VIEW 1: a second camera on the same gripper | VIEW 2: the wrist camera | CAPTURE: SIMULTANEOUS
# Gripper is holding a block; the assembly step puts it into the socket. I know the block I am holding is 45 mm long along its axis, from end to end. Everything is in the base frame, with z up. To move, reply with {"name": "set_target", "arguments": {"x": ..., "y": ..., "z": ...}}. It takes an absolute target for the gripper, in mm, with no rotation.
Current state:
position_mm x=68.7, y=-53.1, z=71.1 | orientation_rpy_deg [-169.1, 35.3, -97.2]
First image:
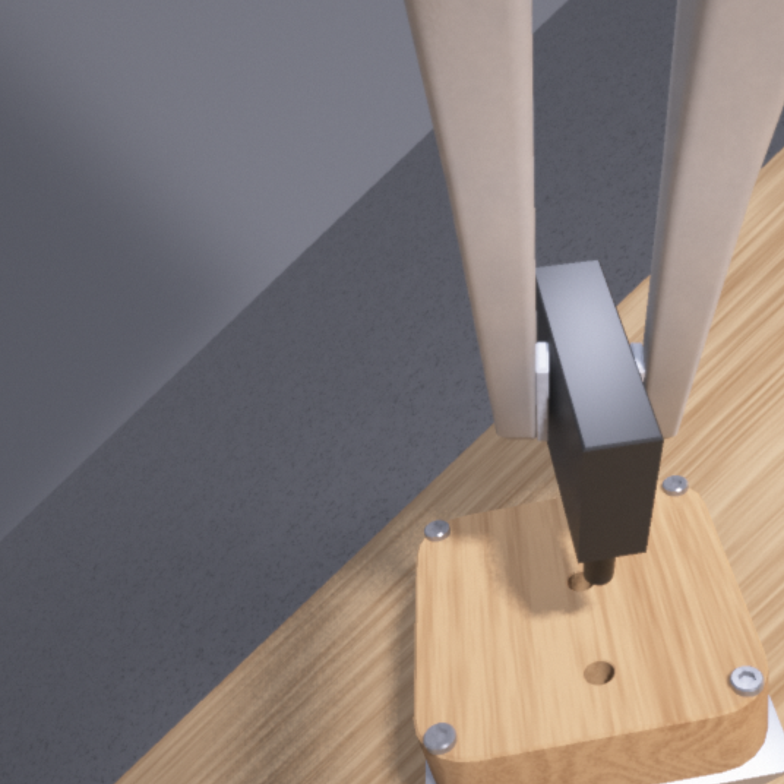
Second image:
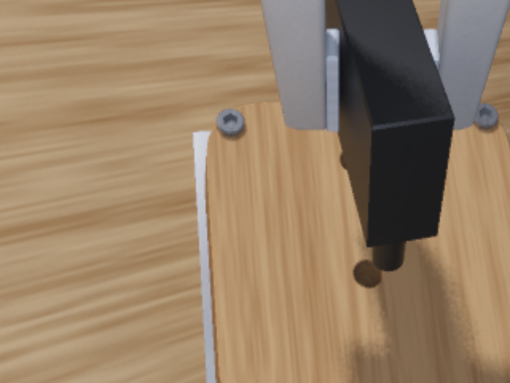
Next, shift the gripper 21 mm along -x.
{"name": "set_target", "arguments": {"x": 47.7, "y": -53.1, "z": 71.1}}
